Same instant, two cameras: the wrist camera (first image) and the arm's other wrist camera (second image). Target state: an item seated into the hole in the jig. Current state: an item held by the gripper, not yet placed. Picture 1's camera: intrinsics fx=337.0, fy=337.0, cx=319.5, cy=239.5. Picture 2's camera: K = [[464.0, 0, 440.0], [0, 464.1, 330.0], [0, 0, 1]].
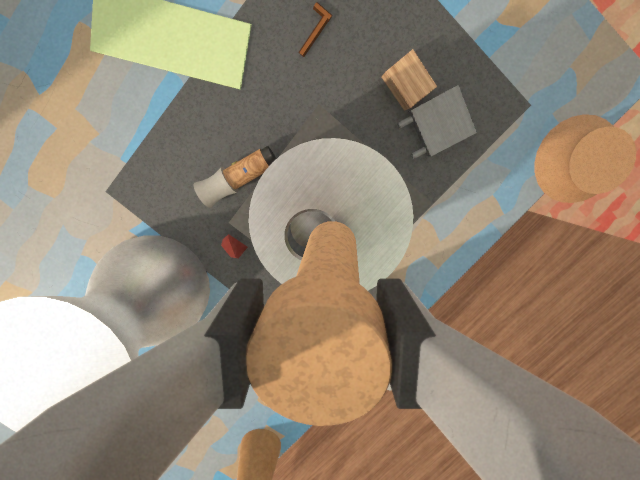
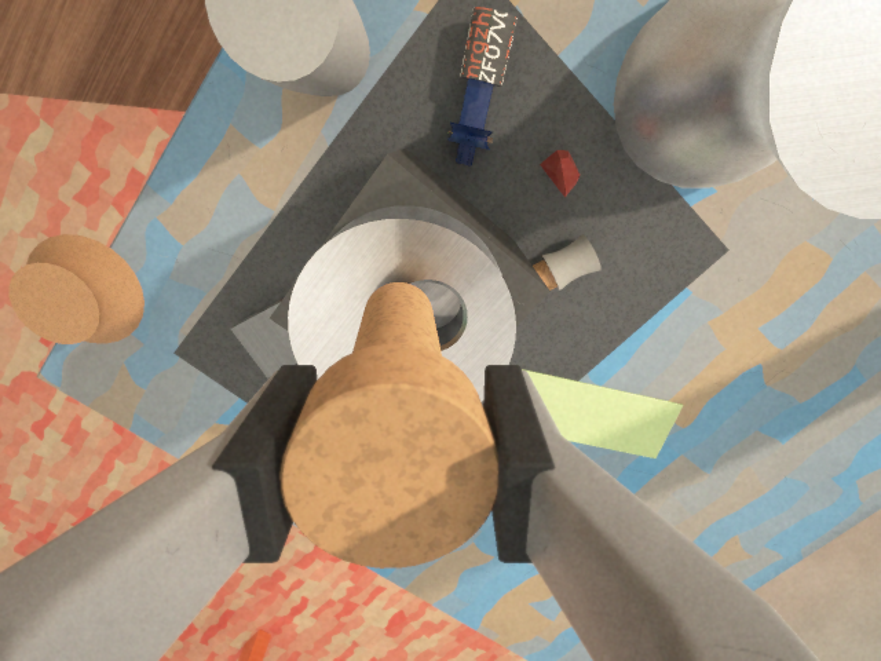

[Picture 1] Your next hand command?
Tilt the item's rear end 4° right and 3° up in the image, pivoting on its leading end. Move the item 10.4 mm left and 2.8 mm up in the image. Then push it straight in.
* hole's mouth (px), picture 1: [312, 236]
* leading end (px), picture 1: [332, 244]
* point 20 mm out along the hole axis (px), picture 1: [311, 246]
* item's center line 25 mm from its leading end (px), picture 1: [329, 262]
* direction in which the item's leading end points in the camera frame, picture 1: [0.07, -0.31, 0.95]
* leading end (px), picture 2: [398, 315]
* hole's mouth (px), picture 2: [428, 317]
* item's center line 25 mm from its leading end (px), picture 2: [397, 339]
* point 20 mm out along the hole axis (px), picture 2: [426, 339]
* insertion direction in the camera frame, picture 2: [0.00, -0.38, 0.92]
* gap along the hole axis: 5.5 mm
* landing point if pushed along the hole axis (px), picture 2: [400, 310]
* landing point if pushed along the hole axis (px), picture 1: [331, 241]
